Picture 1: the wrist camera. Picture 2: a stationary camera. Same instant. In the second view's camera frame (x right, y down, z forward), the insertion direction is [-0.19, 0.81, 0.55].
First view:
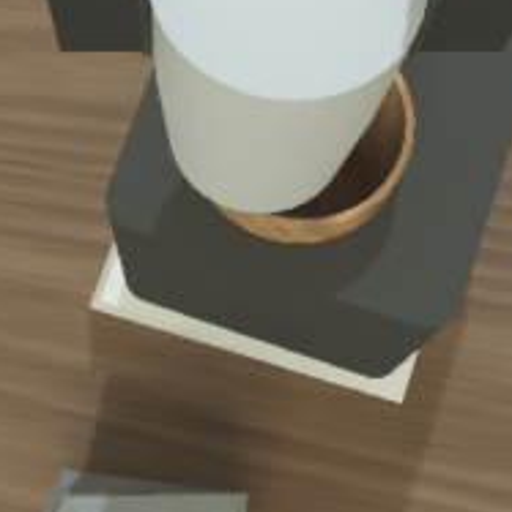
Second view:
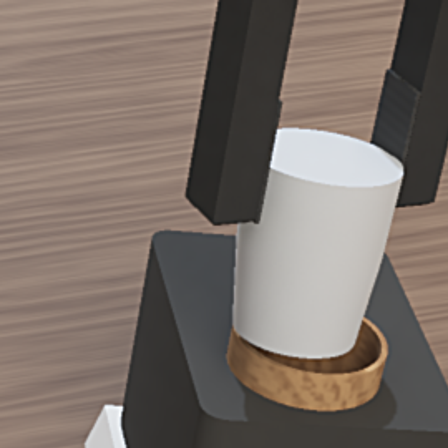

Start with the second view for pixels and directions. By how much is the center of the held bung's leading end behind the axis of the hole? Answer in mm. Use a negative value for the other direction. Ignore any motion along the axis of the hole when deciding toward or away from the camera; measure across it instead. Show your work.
The second view: leading end at (293, 331), hole at (310, 335)
The first view: leading end at (257, 131), hole at (302, 120)
Let g be the gap along the axis, d the offset away from the second view's camera, and s the offset to the right in the second view
s ≈ -3.8 mm
In the second view it looks 0.0 mm out along the axis: 0.87 g + 0.49 d = 0.0
In the first view it looks -3.2 mm out along the axis: 0.38 g + 0.85 d - 0.35 s = -3.2
Solving: g = 4.0 mm, d = -7.1 mm
=> -7.1

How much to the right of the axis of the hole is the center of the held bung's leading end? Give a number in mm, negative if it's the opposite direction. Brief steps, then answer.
Leading end at (293, 331), hole at (310, 335)
Gap along the axis ≈ 3.9 mm
Pushed straight in, it lands at (290, 346)
Its miss has a component of 17.3 px to the left
Scale that way ≈ 4.57 px/mm
Offset = 17.3 / 4.57 = 3.8 mm
=> -3.8

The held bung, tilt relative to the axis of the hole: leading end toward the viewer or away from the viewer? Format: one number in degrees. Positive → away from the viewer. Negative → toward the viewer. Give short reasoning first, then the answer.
If it were straight, the held bung would be seen about 61° from end-on
It's seen about 67° from end-on
Its tail end leans 67 - 61 = 6° away from the viewer, so its leading end points toward the viewer
=> -6

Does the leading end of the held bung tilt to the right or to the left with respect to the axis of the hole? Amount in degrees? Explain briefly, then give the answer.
Leading end at (293, 331)
30 mm back along its center line: (317, 201)
If it were straight, that would be at (320, 208)
The difference has a component of 5.0 px to the left
At about 4.78 px/mm, that's 5.0 / 4.78 = 1.0 mm
Its tail end leans asin(1.0 / 30) = 2° that way, so its leading end points to the right
=> 2° right

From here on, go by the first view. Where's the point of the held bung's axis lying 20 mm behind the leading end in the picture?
(271, 62)

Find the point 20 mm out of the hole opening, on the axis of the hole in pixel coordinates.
(316, 66)

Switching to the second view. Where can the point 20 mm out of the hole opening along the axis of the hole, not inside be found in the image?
(328, 255)

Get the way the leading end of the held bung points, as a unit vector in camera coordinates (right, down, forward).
[-0.17, 0.87, 0.46]

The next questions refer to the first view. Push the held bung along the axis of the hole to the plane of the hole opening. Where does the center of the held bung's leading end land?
(256, 141)

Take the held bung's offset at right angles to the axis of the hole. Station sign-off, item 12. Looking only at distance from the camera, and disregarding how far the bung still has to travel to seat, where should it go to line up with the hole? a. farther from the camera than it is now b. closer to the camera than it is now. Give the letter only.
a
